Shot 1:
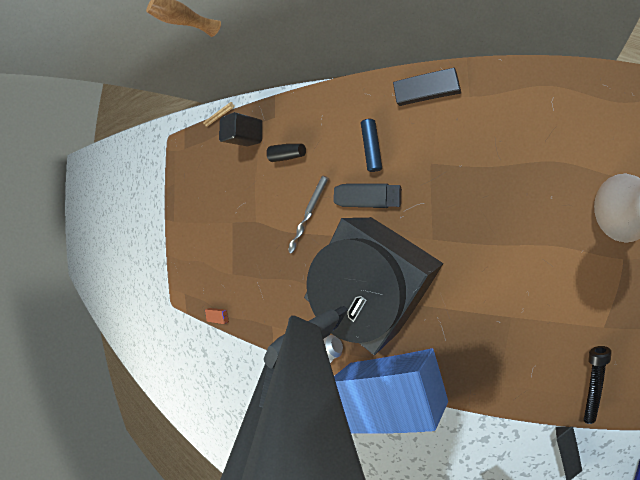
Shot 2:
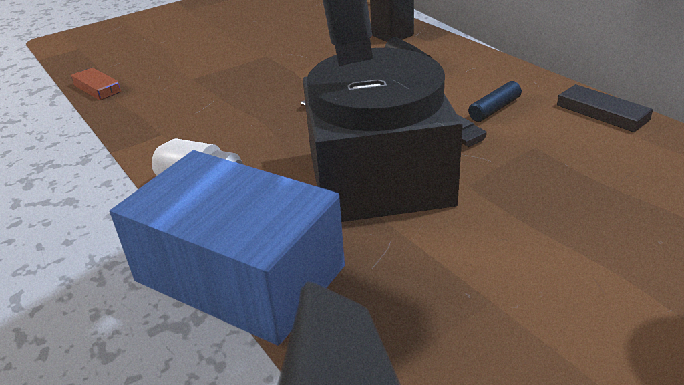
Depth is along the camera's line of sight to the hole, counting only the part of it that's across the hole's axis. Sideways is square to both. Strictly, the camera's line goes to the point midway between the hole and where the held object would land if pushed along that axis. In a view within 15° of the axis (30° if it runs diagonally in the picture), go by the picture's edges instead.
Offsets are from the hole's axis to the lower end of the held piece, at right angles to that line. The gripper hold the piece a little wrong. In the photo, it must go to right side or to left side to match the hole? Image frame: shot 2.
Right side
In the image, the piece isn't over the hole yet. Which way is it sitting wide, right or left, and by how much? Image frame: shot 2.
Left, 4.1 mm
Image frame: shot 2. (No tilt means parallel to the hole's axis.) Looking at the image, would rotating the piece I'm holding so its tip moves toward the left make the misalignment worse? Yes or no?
No
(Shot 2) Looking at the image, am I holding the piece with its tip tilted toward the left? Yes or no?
No
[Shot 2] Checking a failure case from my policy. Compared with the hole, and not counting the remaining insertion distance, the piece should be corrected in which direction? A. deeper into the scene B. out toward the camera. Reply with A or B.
B
